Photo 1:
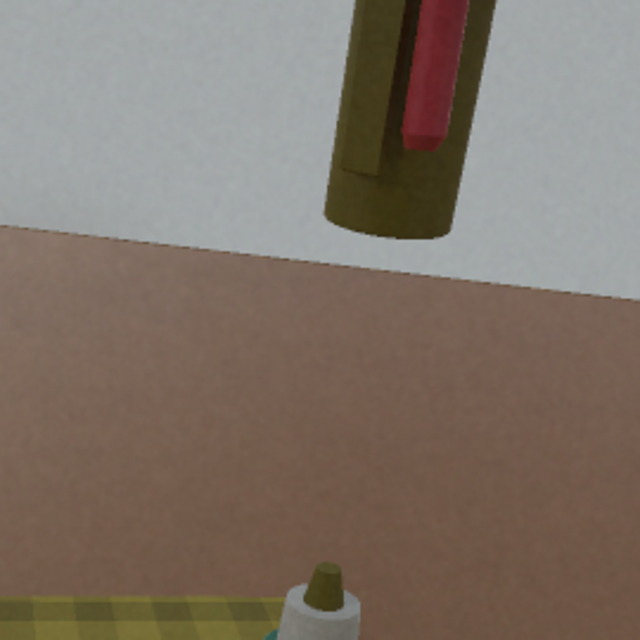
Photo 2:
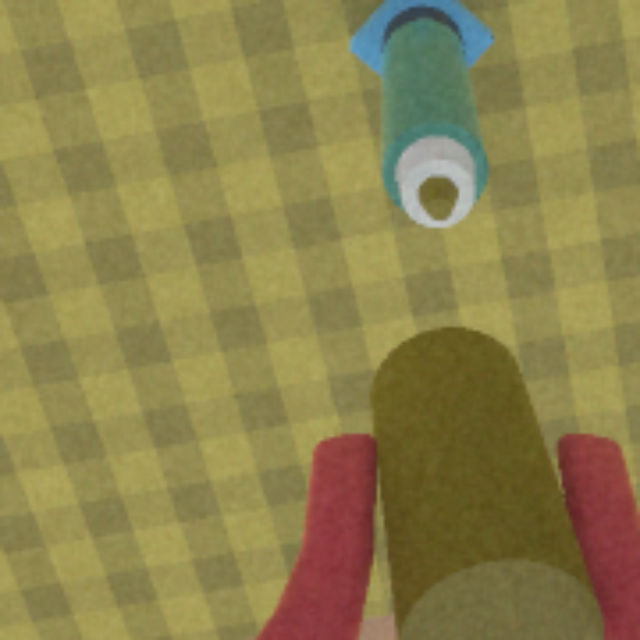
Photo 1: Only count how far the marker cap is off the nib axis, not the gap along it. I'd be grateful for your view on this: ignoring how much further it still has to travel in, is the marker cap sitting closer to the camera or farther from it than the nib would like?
farther
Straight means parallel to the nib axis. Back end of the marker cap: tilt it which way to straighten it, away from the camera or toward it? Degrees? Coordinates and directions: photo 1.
Away from the camera, 3.9°
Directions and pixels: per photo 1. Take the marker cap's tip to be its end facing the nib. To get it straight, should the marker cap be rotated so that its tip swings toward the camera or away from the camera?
Toward the camera
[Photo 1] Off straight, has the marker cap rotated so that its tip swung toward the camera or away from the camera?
Away from the camera
